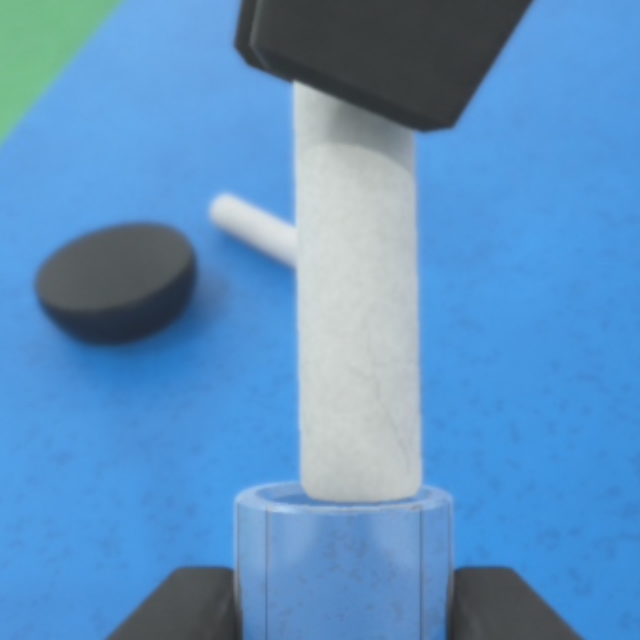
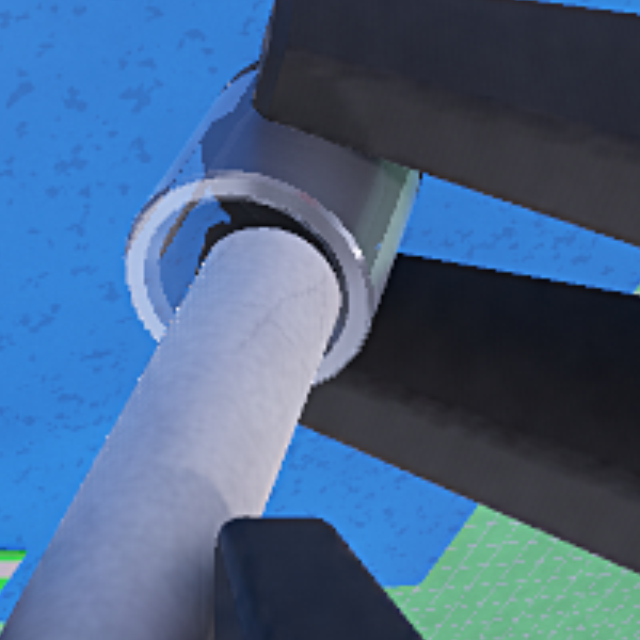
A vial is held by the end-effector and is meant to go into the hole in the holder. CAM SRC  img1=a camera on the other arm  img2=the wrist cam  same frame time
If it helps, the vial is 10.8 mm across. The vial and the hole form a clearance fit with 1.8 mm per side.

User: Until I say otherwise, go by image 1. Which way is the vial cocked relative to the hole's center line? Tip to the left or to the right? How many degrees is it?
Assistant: right, 1 degree
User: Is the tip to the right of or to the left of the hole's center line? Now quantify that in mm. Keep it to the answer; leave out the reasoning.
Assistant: right, 1.6 mm
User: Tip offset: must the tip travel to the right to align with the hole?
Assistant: no
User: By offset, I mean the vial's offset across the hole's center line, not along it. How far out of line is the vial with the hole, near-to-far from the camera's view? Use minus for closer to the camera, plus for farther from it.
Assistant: -2.0 mm
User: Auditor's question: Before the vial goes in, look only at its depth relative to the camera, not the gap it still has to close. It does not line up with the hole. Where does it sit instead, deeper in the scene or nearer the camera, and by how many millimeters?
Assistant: Nearer the camera, 2.0 mm
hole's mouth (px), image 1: (343,492)
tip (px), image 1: (361,493)
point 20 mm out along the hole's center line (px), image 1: (343,274)
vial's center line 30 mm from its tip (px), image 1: (354,157)
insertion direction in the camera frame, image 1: [0.00, 1.00, -0.02]
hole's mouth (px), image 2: (243,288)
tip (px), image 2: (273,283)
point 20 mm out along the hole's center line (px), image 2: (164,445)
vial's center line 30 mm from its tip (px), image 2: (148,551)
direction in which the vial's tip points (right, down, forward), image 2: [0.34, -0.44, 0.83]
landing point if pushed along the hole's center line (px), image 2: (273,281)
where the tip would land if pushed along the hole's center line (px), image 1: (361,495)
